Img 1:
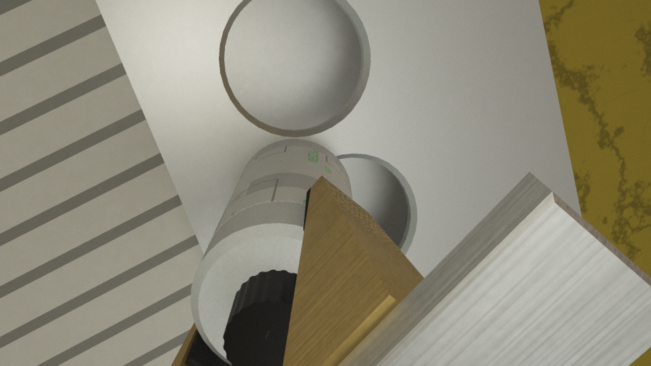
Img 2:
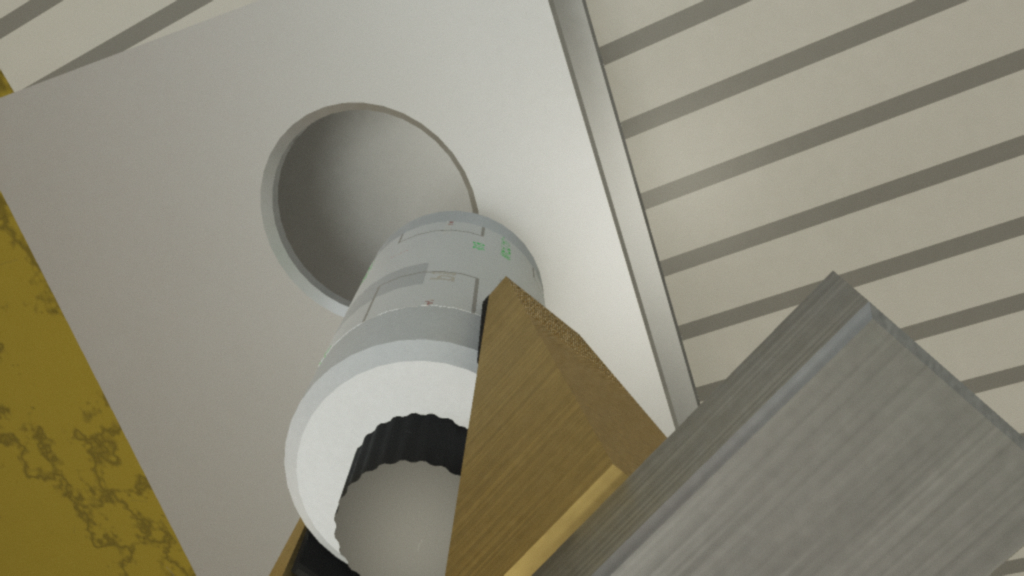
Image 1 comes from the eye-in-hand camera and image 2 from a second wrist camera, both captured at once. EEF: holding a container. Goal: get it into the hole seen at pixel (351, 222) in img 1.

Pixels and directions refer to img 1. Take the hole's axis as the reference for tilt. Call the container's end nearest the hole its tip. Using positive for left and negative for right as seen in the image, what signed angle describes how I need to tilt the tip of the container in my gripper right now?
13°
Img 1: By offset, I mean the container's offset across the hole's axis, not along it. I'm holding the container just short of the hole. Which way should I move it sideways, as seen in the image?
Right.
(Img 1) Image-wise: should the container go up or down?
Down
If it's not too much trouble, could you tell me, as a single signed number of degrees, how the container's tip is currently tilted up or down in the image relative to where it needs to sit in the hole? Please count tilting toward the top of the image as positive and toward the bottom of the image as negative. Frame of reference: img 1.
+5°
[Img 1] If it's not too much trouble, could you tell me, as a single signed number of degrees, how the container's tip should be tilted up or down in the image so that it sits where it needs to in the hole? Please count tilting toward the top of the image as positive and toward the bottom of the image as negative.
-5°
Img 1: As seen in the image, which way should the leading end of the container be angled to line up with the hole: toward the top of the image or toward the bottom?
bottom
